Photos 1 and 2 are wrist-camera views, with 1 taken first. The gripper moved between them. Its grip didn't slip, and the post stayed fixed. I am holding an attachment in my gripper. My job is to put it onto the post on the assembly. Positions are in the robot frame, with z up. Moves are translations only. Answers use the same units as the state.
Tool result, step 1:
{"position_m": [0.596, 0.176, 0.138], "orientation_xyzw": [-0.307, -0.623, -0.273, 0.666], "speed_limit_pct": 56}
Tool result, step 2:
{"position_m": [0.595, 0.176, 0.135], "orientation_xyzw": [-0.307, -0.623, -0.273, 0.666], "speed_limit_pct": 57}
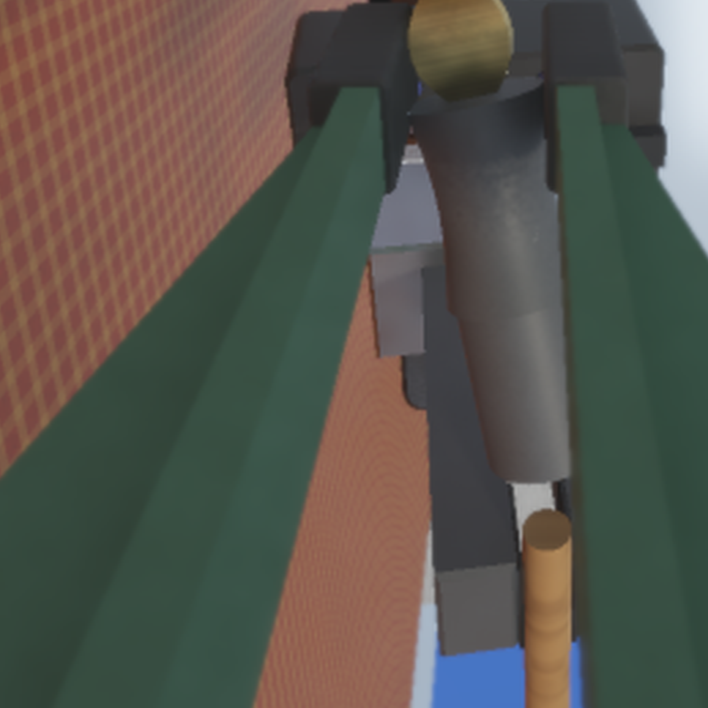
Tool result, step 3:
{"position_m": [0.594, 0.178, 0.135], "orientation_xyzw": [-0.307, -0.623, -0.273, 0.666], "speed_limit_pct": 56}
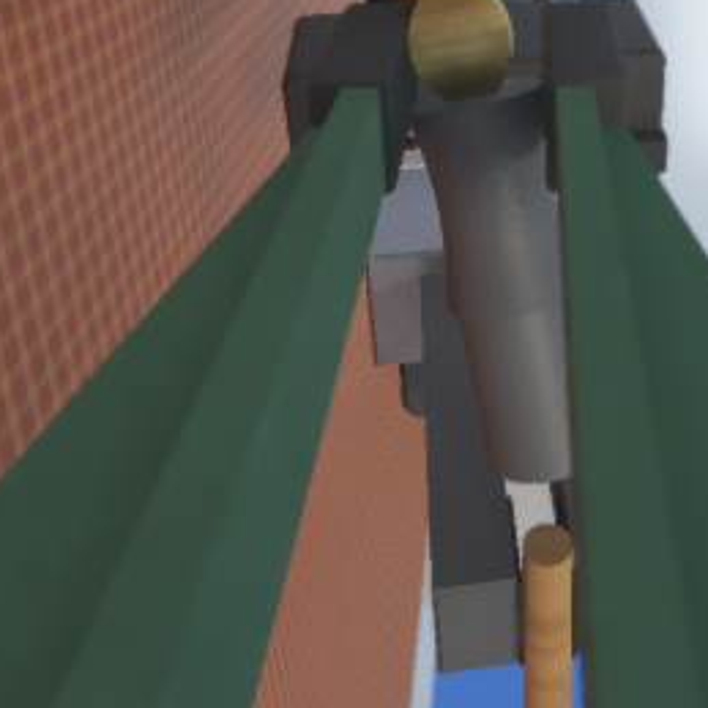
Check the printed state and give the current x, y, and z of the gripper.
[0.594, 0.178, 0.135]
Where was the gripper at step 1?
[0.596, 0.176, 0.138]
